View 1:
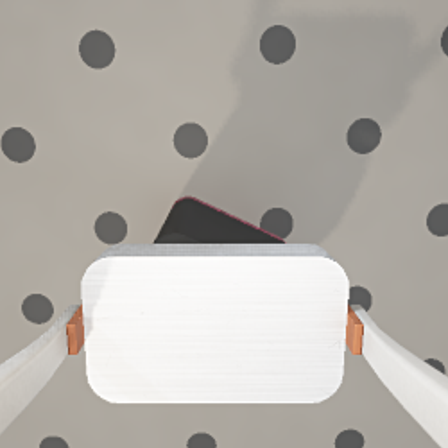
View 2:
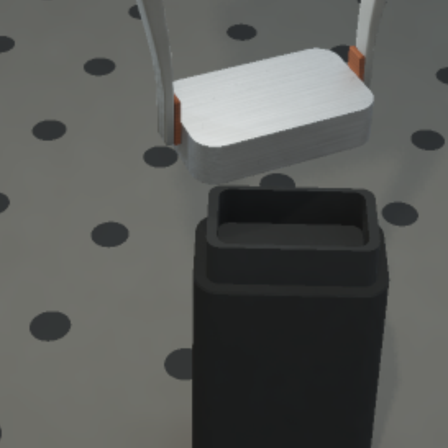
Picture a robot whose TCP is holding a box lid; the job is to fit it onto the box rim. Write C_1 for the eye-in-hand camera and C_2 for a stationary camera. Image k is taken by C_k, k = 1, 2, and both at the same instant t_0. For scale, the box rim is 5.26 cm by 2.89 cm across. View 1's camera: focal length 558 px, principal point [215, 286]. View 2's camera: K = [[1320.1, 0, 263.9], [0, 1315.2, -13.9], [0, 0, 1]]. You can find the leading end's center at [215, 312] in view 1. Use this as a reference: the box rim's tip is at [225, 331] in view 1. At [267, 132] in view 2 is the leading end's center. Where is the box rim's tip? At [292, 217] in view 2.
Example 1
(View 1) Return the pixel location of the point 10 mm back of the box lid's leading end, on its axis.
[215, 326]

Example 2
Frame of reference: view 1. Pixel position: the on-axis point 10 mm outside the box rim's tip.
[225, 344]

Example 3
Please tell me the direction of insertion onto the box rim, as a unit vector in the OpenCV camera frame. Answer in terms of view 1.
[0.00, -0.28, 0.96]

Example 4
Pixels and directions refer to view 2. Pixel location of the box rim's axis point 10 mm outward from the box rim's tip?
[294, 192]

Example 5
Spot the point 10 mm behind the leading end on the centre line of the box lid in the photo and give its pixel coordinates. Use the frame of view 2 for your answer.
[268, 106]

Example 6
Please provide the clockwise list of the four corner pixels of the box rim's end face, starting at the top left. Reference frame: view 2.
[209, 185], [374, 188], [381, 251], [205, 247]

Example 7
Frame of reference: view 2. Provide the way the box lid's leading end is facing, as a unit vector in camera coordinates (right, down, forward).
[-0.03, 0.86, 0.52]

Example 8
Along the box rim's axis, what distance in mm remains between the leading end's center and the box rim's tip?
24 mm

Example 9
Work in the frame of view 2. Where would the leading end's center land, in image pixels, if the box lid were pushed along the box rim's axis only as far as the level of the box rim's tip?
[264, 192]

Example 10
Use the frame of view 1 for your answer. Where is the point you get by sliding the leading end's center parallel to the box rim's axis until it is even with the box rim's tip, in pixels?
[215, 286]

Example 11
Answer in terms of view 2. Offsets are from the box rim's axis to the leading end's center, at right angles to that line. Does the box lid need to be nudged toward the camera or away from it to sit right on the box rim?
Toward it

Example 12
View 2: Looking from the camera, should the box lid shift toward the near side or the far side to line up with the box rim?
Near side

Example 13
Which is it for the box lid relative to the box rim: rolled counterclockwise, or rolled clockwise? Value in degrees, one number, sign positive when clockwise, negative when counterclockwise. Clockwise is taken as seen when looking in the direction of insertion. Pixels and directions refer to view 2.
-25

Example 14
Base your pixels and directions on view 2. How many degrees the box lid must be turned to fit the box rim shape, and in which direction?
25° clockwise

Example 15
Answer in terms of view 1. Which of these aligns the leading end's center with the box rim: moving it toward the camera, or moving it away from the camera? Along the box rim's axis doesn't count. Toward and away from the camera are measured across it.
Away

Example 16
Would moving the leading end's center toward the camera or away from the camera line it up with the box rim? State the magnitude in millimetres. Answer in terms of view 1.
Away, 14 mm
